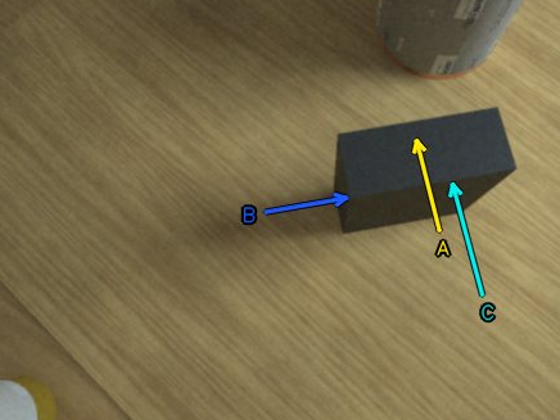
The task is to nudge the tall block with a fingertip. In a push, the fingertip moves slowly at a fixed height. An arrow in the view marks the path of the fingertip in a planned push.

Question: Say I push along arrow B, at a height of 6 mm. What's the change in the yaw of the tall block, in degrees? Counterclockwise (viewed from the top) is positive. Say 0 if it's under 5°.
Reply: 0
